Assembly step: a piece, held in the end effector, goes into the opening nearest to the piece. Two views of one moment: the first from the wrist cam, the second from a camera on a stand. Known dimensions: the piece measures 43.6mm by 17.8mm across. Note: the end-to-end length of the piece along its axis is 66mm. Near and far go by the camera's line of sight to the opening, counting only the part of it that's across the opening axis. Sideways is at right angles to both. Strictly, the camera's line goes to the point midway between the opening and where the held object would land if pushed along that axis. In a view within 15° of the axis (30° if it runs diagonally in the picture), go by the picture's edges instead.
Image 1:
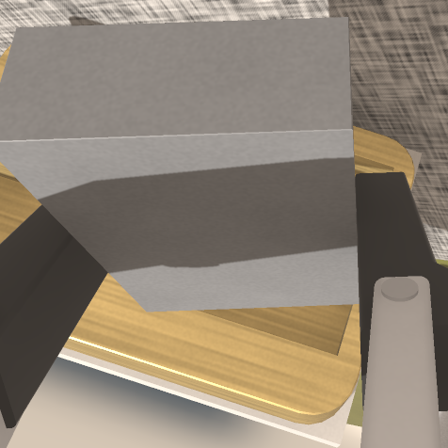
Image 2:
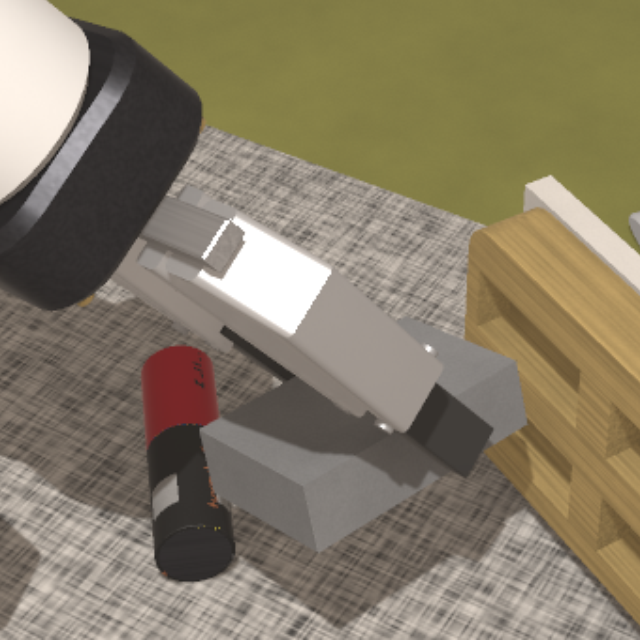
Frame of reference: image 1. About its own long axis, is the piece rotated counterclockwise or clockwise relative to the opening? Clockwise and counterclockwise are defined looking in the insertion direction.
Counterclockwise

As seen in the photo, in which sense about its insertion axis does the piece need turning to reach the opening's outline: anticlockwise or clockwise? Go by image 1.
clockwise

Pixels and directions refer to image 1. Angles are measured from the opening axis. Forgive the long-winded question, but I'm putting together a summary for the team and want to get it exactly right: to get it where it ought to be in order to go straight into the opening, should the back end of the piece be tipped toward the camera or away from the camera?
Toward

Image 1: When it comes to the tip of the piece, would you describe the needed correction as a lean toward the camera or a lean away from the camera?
Away

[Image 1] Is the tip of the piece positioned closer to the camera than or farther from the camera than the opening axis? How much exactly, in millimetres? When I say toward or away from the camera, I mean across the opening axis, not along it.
Closer, 2 mm

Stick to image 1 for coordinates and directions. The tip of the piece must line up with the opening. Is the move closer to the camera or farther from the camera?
Farther

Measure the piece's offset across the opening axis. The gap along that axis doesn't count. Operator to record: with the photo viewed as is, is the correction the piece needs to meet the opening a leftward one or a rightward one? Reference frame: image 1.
Rightward

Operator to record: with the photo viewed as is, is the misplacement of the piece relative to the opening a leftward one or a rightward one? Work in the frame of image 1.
Leftward

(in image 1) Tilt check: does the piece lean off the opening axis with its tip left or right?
Right

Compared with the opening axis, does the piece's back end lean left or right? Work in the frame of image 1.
Left
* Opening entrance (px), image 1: (259, 286)
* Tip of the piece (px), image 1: (255, 267)
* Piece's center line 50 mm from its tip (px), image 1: (203, 142)
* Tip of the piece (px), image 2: (465, 368)
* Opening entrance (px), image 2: (526, 347)
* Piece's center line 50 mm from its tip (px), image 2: (310, 458)
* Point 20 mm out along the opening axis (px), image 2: (462, 375)
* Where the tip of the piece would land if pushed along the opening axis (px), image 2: (526, 342)
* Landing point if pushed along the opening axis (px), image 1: (256, 293)

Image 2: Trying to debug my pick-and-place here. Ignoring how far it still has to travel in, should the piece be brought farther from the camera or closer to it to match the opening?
Farther
